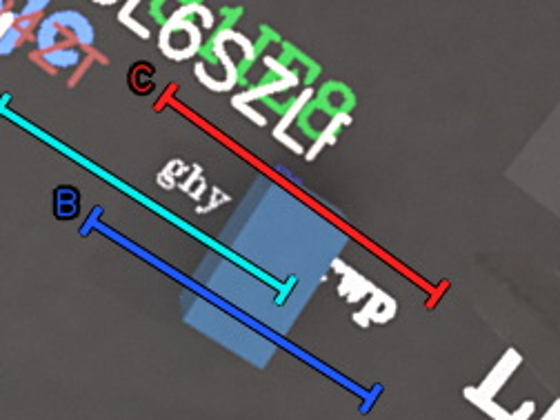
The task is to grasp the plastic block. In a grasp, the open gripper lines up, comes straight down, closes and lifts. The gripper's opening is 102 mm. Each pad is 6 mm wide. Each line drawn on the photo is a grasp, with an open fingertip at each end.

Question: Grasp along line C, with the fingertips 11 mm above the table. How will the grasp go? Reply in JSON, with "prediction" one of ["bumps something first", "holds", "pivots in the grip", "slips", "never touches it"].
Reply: {"prediction": "holds"}
